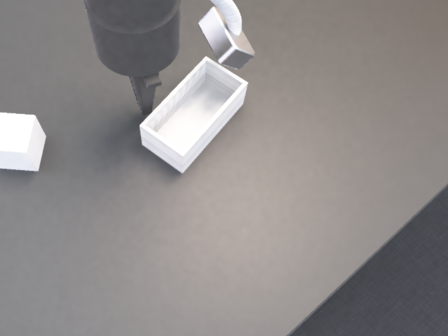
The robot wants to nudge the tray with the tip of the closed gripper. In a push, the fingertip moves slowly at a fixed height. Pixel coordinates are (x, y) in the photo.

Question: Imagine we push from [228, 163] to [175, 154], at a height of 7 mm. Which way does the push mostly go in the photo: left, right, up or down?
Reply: left

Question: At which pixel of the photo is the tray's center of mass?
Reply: [194, 116]

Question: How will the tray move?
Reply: It slides, and turns clockwise by about 25° (seen from above).
